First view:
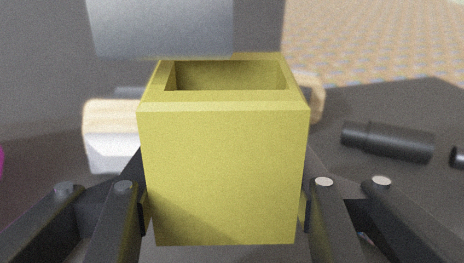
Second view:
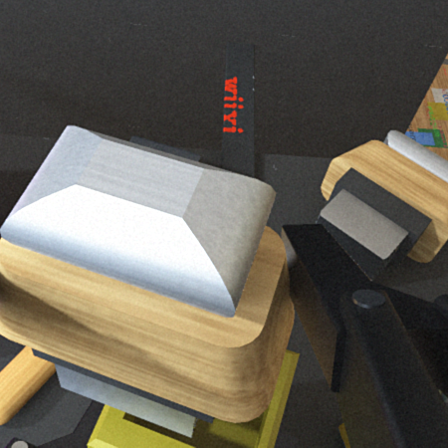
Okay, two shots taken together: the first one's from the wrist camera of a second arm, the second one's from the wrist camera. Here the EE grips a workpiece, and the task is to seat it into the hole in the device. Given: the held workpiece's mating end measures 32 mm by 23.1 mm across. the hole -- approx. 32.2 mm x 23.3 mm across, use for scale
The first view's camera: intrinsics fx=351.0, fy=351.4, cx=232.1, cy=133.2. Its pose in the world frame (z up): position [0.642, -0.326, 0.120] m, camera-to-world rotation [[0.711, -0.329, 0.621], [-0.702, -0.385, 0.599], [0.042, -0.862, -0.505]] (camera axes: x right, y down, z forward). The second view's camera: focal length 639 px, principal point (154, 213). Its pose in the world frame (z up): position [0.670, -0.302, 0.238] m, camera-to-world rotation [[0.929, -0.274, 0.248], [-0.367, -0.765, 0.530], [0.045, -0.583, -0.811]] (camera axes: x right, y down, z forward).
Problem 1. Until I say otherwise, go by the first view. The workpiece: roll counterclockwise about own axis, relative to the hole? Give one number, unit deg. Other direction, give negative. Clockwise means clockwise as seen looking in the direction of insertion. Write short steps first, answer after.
Across its tip, its midline runs from (113, 47) to (228, 46)
Matched to the hole, that would run from (113, 47) to (228, 46)
So it's rolled about 0°
=> 0
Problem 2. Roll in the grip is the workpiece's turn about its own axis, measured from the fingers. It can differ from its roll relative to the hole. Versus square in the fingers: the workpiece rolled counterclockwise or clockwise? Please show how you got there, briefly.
Across its tip, its midline runs from (113, 47) to (228, 46)
Square in the fingers, that would run from (112, 54) to (223, 40)
So it's rolled about 23° clockwise
=> Clockwise
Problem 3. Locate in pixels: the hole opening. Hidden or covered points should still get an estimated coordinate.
(226, 73)
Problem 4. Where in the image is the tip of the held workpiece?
(171, 46)
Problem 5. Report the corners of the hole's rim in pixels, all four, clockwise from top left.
(174, 60), (277, 59), (290, 89), (163, 90)
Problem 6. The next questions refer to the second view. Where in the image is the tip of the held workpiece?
(143, 369)
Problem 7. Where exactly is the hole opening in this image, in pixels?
(201, 398)
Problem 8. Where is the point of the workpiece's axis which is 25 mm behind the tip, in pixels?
(142, 321)
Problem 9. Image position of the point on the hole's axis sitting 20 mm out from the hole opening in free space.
(207, 365)
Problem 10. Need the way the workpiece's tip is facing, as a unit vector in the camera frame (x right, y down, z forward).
[-0.01, 0.60, 0.80]
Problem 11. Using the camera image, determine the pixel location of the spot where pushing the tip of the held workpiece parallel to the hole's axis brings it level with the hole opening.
(143, 382)
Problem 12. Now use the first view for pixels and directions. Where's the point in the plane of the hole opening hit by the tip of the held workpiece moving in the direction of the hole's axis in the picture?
(173, 76)
